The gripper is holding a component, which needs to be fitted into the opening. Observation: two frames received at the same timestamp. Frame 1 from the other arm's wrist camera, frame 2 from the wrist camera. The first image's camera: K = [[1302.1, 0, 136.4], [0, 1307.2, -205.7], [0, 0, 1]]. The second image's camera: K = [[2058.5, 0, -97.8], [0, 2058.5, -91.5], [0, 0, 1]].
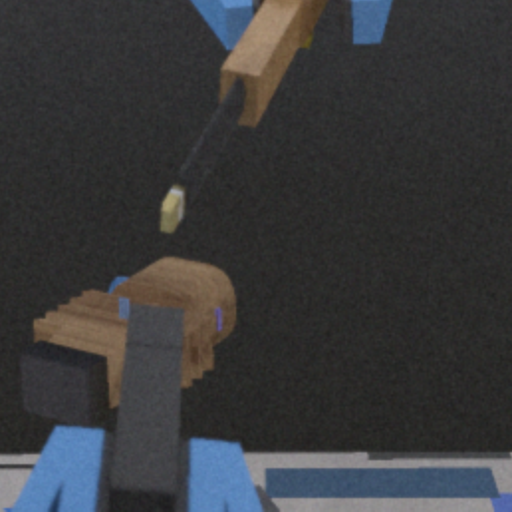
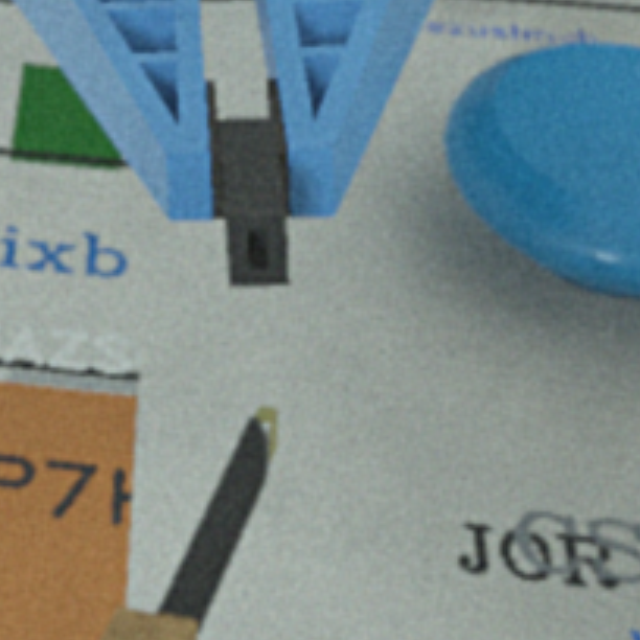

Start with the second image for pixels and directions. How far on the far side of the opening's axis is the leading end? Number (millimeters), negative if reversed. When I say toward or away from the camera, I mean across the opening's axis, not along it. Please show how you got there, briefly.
The second image: leading end at x=270, y=421, opening at x=258, y=250
The first image: leading end at x=165, y=221, opening at x=154, y=335
Let g be the gap along the axis, d the offset away from the second image's camera, and s the offset to the right in the second image
s ≈ -0.5 mm
In the second image it looks 14.1 mm out along the axis: 0.43 g + 0.9 d = 14.1
In the first image it looks 13.0 mm out along the axis: 0.64 g - 0.77 d + 0.05 s = 13.0
Solving: g = 24.9 mm, d = 3.8 mm
Answer: 3.8
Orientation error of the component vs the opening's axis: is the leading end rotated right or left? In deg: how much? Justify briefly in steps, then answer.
Leading end at x=270, y=421
20 mm back along its center line: x=208, y=557
If it were straight, that would be at x=285, y=560
The difference has a component of 76.3 px left
At about 13.56 px/mm, that's 76.3 / 13.56 = 5.6 mm
Its back end leans asin(5.6 / 20) = 16° that way, so its leading end points right
Answer: right, 16°
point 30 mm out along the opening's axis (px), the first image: x=166, y=171
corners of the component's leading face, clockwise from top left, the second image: x=263, y=405, x=277, y=407, x=277, y=437, x=264, y=435
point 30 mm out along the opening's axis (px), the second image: x=275, y=411
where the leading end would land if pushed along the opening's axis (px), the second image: x=256, y=287
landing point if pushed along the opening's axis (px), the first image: x=155, y=365
